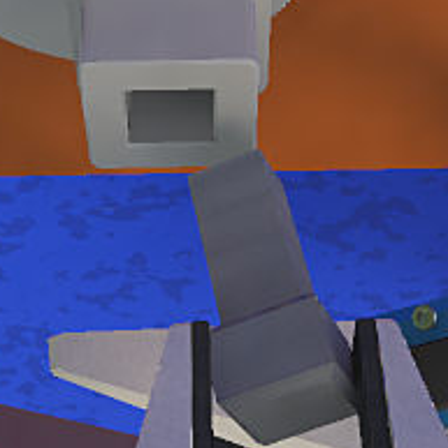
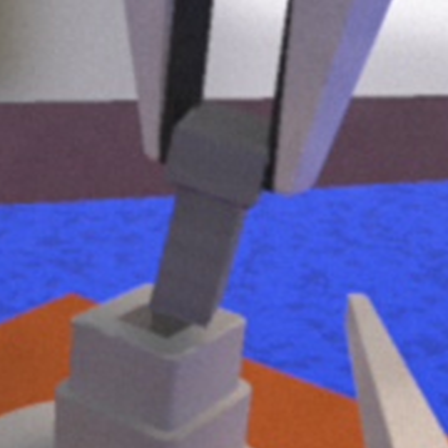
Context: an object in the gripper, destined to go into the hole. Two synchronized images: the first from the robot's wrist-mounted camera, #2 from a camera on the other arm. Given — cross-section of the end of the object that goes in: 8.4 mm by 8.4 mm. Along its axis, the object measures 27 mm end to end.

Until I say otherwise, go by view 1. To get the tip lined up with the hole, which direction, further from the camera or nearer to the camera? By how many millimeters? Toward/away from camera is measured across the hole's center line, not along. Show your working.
View 1: tip at (235, 180), hole at (170, 118)
View 2: tip at (185, 305), hole at (159, 316)
Let g be the gap along the axis, d the offset away from view 1's camera, and s the offset to the right in view 1
s ≈ 7.1 mm
In view 1 it looks 6.8 mm out along the axis: 0.79 g + 0.61 d - 0.02 s = 6.8
In view 2 it looks 1.9 mm out along the axis: 0.91 g - 0.34 d - 0.24 s = 1.9
Solving: g = 5.5 mm, d = 4.2 mm
So: 4.2 mm nearer
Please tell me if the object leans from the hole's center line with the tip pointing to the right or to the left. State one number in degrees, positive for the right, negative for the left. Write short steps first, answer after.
Tip at (235, 180)
20 mm back along its center line: (278, 344)
If it were straight, that would be at (243, 347)
The difference has a component of 36.0 px to the right
At about 10.11 px/mm, that's 36.0 / 10.11 = 3.6 mm
Its back end leans asin(3.6 / 20) = 10° that way, so its tip points to the left
So: -10
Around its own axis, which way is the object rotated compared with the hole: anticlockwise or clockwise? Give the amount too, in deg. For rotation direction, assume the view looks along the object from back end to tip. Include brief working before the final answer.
Across its tip, its midline runs from (200, 194) to (271, 167)
Matched to the hole, that would run from (198, 187) to (273, 174)
So it's rolled about 20° anticlockwise
So: 20° anticlockwise
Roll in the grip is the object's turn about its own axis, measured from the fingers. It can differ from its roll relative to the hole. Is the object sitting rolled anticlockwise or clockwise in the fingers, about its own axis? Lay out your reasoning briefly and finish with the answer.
Across its tip, its midline runs from (200, 194) to (271, 167)
Square in the fingers, that would run from (198, 187) to (273, 174)
So it's rolled about 20° anticlockwise
So: anticlockwise
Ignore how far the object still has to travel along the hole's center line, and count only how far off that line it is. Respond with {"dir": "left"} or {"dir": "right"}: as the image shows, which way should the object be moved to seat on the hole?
{"dir": "left"}
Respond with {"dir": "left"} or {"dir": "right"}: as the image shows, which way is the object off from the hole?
{"dir": "right"}
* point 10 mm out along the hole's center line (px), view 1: (170, 194)
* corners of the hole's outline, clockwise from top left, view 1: (124, 92), (213, 90), (214, 143), (129, 145)
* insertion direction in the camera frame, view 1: [-0.01, -0.75, 0.67]
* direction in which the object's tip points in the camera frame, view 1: [-0.19, -0.73, 0.66]
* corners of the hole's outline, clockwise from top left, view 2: (113, 316), (153, 298), (205, 316), (167, 337)
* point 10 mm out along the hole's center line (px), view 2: (164, 253)
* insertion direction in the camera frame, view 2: [-0.07, 0.92, 0.39]
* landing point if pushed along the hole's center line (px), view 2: (182, 340)
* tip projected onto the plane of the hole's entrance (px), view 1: (234, 140)
